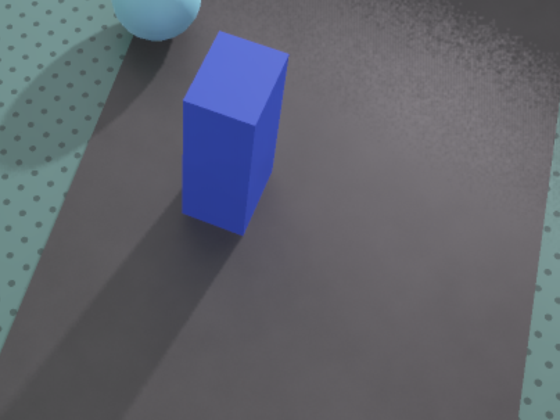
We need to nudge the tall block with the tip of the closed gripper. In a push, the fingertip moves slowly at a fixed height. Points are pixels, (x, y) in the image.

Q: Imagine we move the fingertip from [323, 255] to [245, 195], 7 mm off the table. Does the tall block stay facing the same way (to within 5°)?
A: Yes
